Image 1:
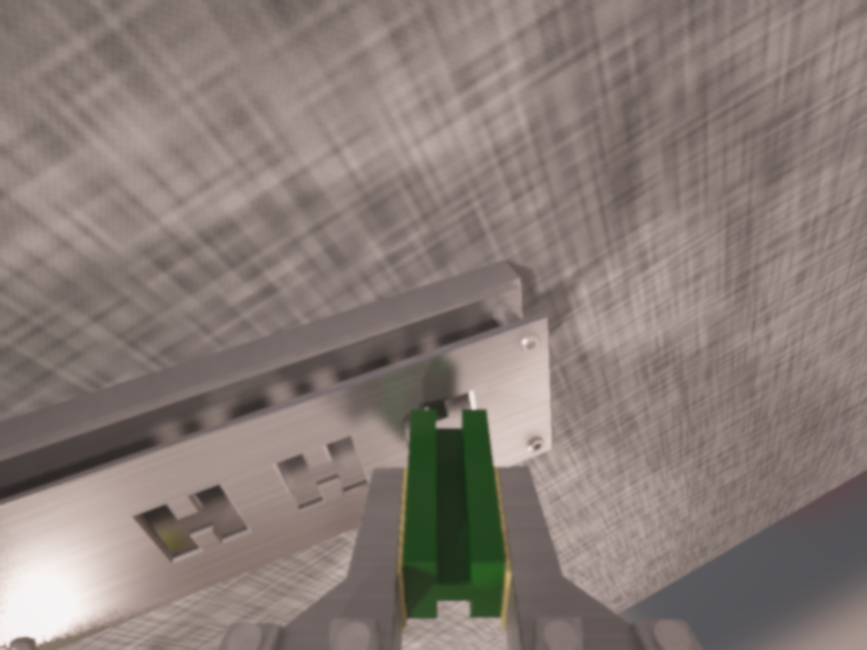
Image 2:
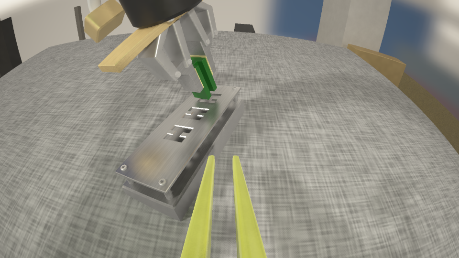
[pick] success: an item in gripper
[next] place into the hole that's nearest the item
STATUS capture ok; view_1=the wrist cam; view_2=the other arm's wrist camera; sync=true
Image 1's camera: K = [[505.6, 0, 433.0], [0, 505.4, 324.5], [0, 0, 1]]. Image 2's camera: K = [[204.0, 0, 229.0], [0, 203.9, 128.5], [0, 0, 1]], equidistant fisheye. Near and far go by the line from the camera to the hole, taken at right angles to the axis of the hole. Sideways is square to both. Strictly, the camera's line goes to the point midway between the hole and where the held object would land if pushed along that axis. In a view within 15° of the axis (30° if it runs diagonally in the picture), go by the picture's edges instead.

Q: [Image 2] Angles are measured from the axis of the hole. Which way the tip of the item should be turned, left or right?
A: It should be turned to the left.
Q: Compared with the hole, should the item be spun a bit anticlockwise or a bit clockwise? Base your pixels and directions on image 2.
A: anticlockwise
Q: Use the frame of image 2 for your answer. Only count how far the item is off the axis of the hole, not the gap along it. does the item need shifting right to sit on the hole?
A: yes
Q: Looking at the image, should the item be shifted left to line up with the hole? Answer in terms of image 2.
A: No
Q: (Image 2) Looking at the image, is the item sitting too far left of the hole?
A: Yes
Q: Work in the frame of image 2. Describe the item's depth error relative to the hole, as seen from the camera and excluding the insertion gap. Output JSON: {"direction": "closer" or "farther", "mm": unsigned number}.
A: {"direction": "farther", "mm": 1.8}
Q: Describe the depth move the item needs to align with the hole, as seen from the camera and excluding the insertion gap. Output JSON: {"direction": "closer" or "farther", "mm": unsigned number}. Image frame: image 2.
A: {"direction": "closer", "mm": 1.8}
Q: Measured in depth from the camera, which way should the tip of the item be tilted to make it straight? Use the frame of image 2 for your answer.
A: Toward the camera
